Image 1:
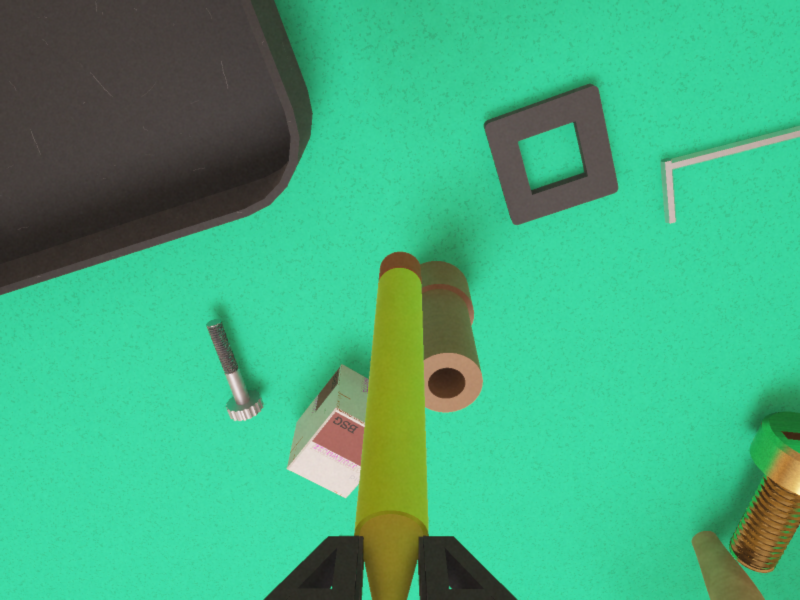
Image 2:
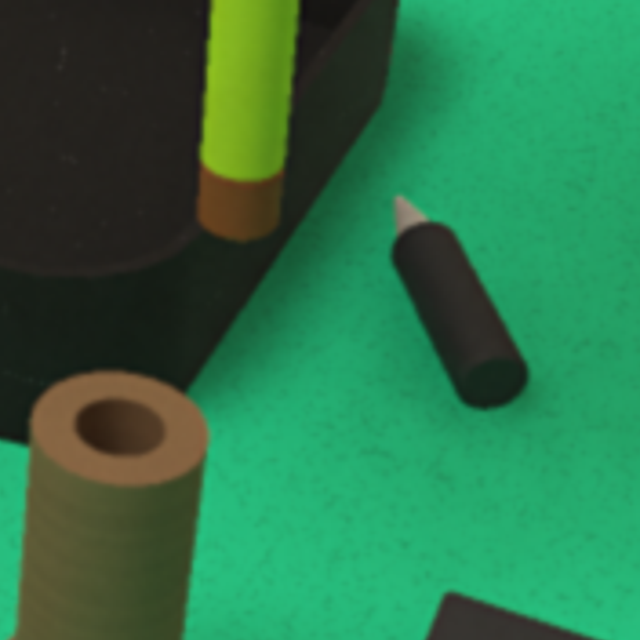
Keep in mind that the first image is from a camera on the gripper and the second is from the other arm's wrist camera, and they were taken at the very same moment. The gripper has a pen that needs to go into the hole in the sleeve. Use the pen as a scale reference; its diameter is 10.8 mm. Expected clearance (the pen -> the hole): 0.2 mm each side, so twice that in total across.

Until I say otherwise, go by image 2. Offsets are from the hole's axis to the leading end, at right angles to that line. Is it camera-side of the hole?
No.
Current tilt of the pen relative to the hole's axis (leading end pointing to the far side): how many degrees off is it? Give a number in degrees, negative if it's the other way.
1
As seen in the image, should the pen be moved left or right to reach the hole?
Left
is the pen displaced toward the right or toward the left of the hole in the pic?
toward the right
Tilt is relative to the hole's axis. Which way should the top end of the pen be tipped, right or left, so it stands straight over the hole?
It should be tipped right.
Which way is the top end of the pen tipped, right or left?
It's tipped left.
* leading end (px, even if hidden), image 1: (400, 268)
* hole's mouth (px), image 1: (446, 383)
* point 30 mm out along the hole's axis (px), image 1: (455, 451)
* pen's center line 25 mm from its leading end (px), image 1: (398, 318)
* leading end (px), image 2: (237, 222)
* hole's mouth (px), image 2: (120, 427)
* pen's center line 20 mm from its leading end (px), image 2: (247, 95)
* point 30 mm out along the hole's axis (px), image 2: (140, 221)
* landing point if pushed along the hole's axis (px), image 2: (233, 253)
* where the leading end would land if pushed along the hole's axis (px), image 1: (400, 260)
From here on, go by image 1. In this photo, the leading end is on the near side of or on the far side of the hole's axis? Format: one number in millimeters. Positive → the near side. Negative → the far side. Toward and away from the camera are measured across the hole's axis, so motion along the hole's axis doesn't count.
41
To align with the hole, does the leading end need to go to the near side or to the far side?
far side
